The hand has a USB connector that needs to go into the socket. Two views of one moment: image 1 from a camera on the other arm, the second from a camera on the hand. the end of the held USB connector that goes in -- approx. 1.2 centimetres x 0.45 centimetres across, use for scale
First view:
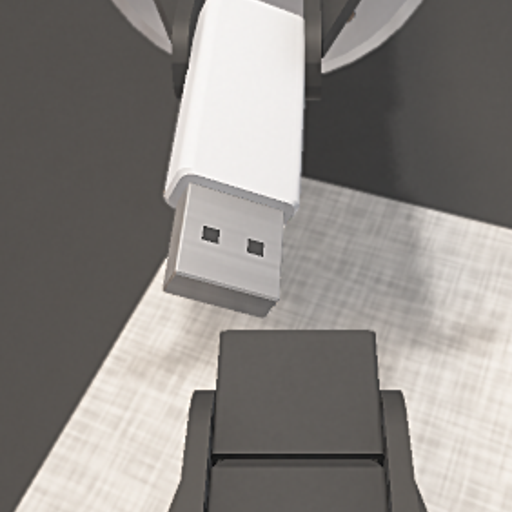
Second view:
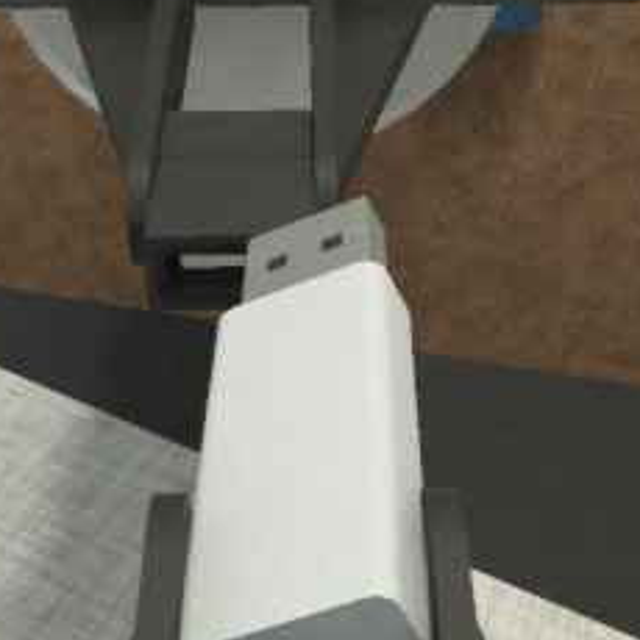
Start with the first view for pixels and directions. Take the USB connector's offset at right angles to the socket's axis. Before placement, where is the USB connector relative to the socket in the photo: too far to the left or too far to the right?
It's too far to the left.

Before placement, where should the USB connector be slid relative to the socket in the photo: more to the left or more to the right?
It should be slid more to the right.

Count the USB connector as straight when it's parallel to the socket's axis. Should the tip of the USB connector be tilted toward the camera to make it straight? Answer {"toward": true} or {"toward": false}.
{"toward": true}

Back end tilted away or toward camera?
toward

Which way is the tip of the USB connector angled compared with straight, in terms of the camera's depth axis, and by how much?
Away from the camera, 3°

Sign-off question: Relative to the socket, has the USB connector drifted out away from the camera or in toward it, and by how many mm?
In toward the camera, 6.1 mm

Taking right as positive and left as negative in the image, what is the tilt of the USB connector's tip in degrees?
-2°

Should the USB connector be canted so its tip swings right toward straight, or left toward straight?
Right
